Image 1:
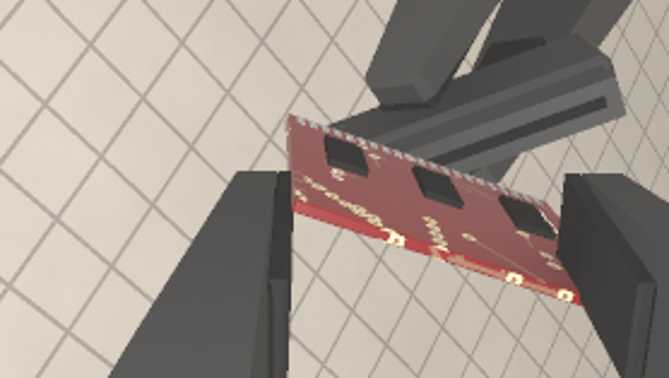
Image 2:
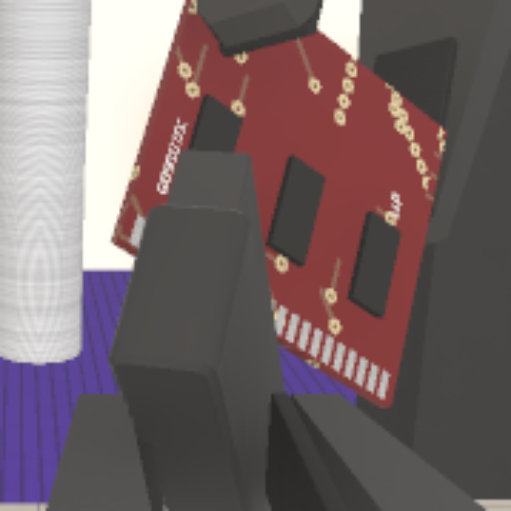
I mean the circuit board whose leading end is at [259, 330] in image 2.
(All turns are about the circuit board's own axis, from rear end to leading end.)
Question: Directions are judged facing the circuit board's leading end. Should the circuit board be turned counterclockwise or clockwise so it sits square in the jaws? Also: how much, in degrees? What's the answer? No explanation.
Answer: Clockwise, 19°
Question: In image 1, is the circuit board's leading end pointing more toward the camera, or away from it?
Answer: Away
